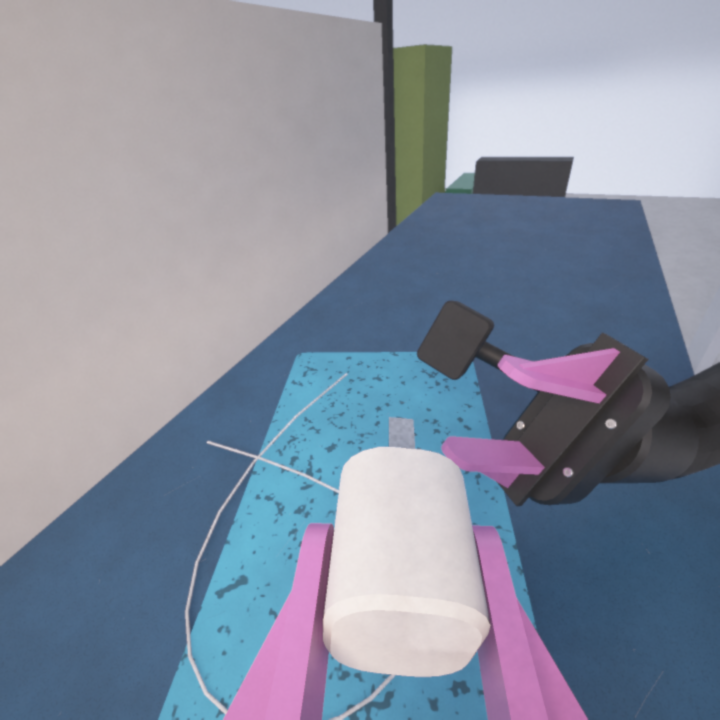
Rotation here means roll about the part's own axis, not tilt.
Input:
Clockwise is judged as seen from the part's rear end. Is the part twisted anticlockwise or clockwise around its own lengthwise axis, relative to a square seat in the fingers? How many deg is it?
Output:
8° clockwise

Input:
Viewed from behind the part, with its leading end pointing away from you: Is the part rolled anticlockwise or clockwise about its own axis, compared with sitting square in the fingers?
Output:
clockwise

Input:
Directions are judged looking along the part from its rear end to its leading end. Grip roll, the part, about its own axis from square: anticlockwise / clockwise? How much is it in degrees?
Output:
8° clockwise

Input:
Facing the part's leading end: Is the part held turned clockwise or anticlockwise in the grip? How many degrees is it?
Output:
8° anticlockwise
